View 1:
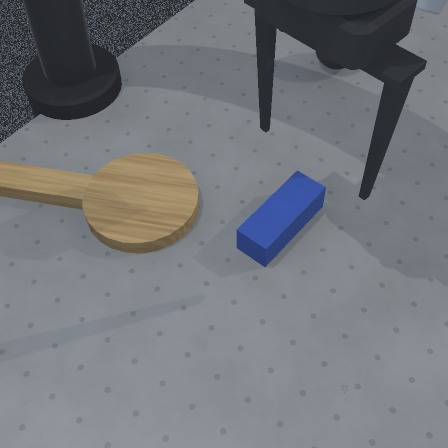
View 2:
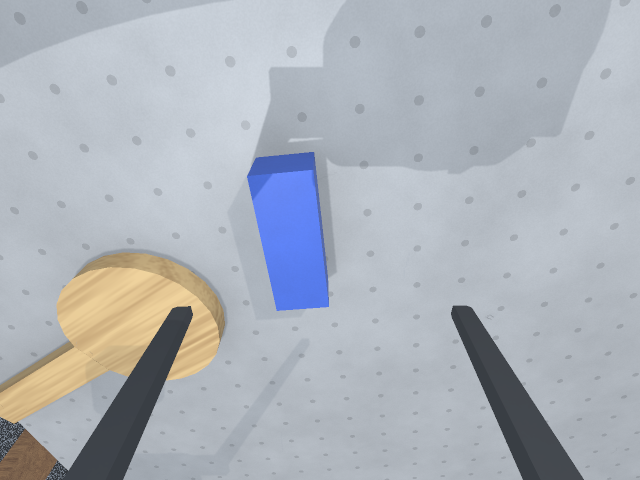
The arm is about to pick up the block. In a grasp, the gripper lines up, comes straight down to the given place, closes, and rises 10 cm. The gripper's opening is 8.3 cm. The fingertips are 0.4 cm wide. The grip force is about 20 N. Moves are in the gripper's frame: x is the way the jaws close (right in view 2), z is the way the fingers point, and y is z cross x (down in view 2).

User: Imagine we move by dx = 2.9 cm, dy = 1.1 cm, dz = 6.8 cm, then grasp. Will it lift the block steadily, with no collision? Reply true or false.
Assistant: false
